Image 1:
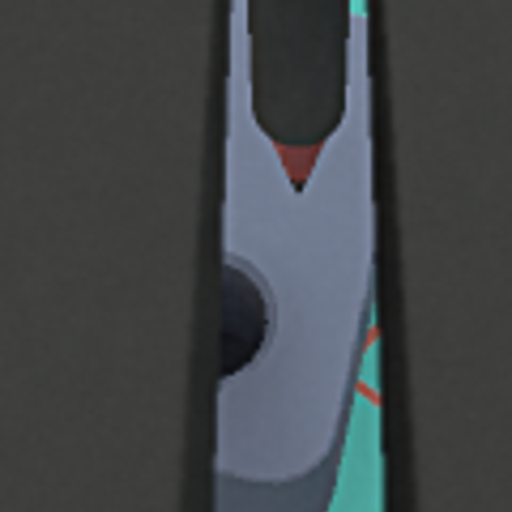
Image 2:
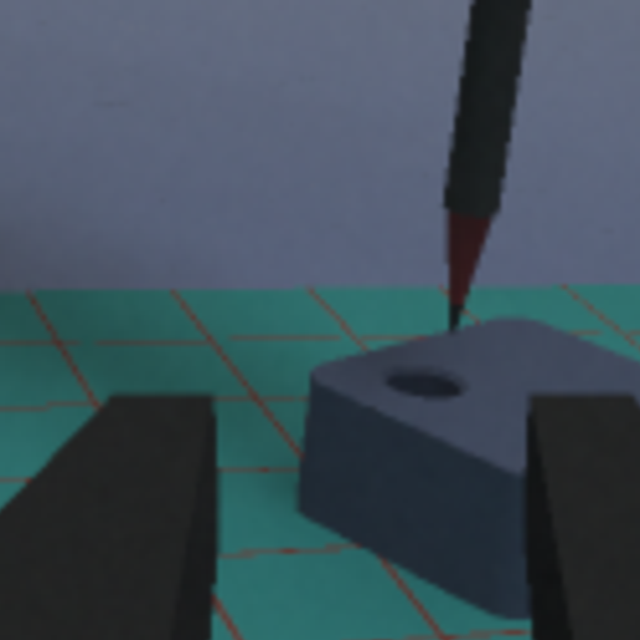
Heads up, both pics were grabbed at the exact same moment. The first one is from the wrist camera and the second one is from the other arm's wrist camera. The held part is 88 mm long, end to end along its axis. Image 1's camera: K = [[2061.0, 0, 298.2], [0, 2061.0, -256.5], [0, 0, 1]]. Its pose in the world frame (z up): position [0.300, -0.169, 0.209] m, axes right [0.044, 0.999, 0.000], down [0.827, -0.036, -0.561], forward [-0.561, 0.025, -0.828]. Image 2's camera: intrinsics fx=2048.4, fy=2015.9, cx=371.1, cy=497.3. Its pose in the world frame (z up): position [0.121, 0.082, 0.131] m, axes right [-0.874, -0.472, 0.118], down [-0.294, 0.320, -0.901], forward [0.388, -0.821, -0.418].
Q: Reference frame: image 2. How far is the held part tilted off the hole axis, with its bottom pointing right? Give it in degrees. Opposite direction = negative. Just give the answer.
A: 0
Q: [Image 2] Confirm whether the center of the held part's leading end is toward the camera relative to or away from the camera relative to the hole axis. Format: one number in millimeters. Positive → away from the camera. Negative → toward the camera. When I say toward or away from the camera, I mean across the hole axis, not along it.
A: -11
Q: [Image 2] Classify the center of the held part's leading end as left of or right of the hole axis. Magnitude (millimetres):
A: 3 mm right
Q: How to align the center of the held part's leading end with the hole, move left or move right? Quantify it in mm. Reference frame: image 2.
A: 3 mm left
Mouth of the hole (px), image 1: (206, 317)
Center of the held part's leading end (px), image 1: (298, 189)
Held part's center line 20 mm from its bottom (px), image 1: (298, 94)
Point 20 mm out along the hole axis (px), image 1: (198, 238)
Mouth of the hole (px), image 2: (424, 381)
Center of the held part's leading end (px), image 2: (452, 332)
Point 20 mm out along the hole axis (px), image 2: (442, 253)
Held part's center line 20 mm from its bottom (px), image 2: (472, 196)
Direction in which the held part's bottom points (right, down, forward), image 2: [-0.12, 0.90, 0.42]
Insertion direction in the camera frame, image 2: [-0.12, 0.90, 0.42]
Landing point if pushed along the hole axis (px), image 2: (440, 411)
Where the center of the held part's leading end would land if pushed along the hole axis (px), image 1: (298, 238)
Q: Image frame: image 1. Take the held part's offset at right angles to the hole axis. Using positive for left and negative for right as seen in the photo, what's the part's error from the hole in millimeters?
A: -9 mm
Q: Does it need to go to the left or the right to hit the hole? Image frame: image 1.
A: left
